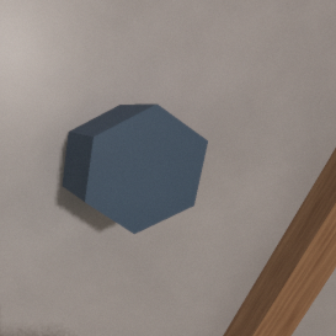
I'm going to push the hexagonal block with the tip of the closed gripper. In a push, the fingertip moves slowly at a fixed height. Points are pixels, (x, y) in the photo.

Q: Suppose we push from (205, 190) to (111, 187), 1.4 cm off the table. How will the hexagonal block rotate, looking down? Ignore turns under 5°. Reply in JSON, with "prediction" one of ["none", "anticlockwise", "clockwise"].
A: {"prediction": "clockwise"}
